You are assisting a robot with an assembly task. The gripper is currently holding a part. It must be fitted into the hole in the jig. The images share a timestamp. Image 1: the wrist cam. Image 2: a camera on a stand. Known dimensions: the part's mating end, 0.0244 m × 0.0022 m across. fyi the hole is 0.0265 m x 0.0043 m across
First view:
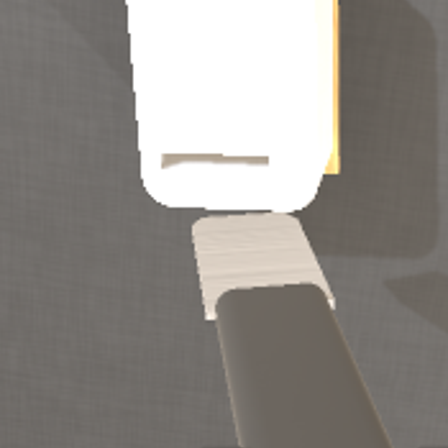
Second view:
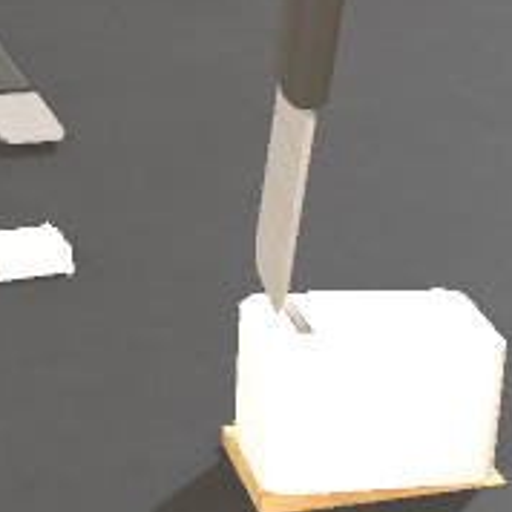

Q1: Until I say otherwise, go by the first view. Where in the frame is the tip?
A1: [242, 216]
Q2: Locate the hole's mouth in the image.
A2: [214, 162]
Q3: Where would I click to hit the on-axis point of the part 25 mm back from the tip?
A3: [252, 250]
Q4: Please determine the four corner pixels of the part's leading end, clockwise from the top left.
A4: [201, 217], [282, 211], [282, 216], [201, 221]
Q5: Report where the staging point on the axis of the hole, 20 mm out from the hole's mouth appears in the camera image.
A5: [197, 186]
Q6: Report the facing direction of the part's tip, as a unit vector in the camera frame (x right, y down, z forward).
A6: [-0.22, -0.45, 0.87]
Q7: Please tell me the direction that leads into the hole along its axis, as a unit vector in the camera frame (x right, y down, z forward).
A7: [0.04, -0.47, 0.88]
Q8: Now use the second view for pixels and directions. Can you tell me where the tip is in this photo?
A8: [267, 291]
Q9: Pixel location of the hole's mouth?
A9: [295, 316]
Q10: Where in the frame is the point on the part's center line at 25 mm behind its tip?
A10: [280, 210]
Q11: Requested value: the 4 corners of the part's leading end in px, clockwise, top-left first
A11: [256, 269], [260, 269], [279, 313], [274, 313]
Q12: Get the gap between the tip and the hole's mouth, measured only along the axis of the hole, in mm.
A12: 10.5
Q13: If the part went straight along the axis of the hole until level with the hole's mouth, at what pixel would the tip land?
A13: [265, 328]
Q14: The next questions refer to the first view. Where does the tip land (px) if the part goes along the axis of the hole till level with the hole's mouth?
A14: [249, 203]
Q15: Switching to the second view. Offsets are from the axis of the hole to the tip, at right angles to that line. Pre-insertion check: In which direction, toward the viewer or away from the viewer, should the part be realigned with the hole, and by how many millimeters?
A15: Away from the viewer, 10.4 mm
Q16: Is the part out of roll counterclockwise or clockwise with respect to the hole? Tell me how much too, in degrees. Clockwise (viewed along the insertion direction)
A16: 1.5° counterclockwise
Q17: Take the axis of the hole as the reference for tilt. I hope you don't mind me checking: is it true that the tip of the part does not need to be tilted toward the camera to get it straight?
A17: No
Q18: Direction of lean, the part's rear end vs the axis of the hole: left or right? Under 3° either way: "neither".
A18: right
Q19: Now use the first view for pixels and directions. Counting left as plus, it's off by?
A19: -7.9 mm
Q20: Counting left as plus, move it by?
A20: 7.9 mm
